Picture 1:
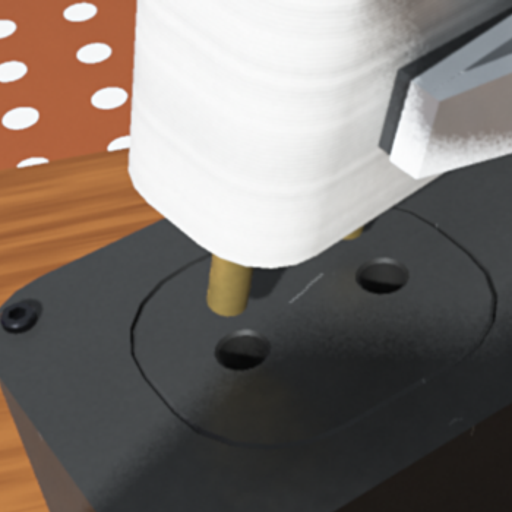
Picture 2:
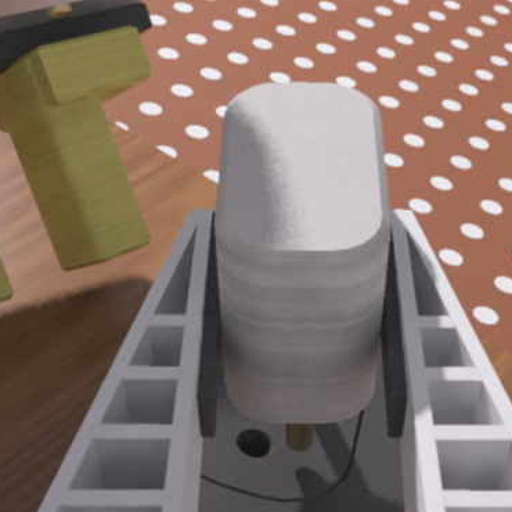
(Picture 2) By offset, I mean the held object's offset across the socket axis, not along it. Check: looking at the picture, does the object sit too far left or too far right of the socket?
Too far right
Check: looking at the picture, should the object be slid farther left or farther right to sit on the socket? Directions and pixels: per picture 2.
Farther left
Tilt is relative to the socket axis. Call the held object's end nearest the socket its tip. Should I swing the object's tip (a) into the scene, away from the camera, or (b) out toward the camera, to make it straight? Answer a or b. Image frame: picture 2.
b
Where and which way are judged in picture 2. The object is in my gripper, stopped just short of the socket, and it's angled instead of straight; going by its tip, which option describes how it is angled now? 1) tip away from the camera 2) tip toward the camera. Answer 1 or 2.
1
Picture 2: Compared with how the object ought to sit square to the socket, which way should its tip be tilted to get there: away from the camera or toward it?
Toward it
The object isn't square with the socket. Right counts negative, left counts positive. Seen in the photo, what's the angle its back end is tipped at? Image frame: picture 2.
10°
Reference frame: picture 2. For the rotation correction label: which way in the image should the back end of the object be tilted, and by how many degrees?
Right, 10°
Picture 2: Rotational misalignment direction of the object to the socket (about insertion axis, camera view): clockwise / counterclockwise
counterclockwise
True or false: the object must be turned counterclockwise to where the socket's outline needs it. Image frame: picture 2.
False
